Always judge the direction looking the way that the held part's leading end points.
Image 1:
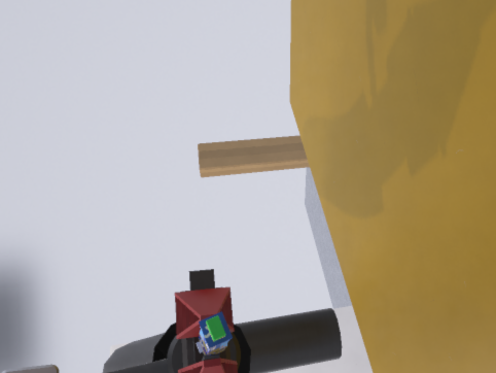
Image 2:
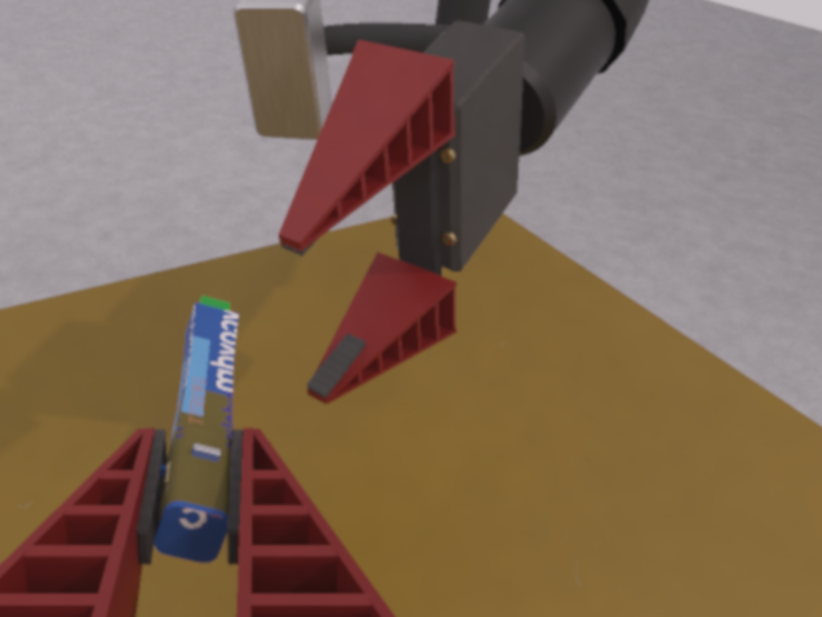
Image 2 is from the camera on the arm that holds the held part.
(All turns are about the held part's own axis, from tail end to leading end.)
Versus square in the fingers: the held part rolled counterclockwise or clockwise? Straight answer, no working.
clockwise
